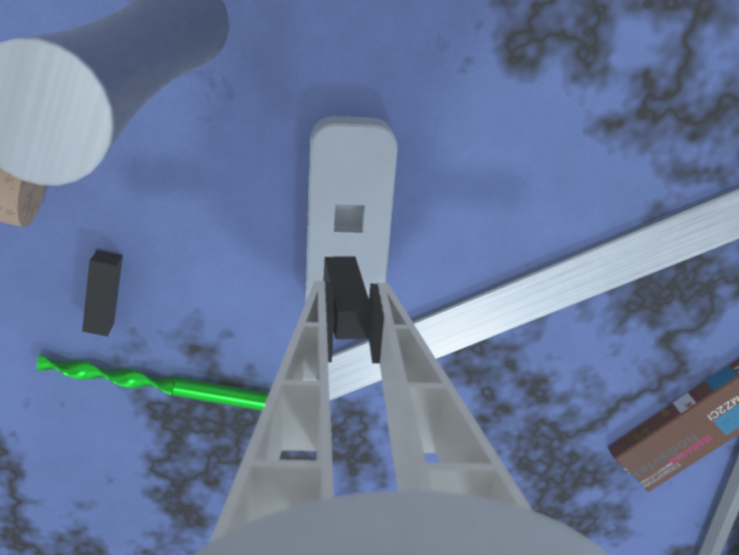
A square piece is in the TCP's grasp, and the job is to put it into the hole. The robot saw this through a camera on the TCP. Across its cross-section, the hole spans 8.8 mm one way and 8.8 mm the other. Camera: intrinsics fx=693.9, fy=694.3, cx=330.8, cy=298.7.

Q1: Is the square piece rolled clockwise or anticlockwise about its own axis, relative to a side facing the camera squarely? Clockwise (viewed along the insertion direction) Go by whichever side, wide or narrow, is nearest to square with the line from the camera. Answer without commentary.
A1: Clockwise
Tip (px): [339, 269]
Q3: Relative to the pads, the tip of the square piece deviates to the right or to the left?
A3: Left
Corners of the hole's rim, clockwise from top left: [335, 204], [364, 205], [362, 232], [333, 232]
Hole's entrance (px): [349, 218]
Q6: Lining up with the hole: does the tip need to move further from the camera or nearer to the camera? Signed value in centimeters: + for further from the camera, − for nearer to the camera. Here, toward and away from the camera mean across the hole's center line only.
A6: -0.3
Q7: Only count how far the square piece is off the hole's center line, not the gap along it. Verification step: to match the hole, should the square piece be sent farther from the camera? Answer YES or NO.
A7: NO
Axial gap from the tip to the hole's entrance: 2.8 cm
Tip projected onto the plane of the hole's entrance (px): [335, 230]
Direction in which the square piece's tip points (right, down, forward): [-0.12, -0.53, 0.84]
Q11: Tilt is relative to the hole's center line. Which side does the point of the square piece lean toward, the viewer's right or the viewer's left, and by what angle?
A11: The viewer's left, 5°
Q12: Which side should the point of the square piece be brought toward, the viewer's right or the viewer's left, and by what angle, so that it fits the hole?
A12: The viewer's right, 5°
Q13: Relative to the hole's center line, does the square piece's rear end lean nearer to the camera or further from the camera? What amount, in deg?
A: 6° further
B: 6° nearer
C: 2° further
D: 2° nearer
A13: A
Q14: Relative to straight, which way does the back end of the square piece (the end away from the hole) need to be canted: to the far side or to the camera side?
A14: Camera side
